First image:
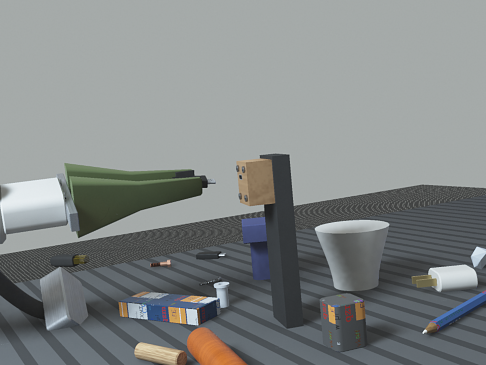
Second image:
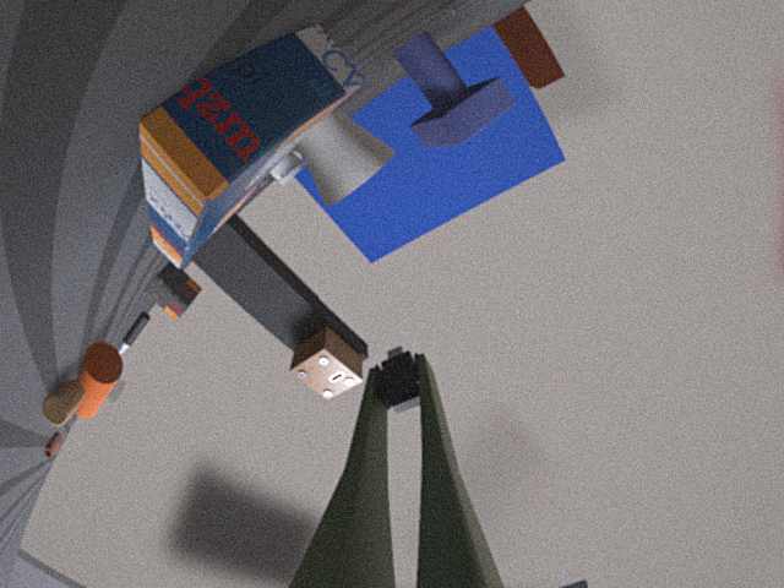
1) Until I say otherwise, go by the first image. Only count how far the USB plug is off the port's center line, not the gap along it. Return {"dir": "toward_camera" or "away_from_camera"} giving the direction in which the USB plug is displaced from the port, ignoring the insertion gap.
{"dir": "away_from_camera"}

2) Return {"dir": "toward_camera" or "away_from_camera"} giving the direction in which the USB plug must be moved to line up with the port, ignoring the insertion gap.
{"dir": "toward_camera"}
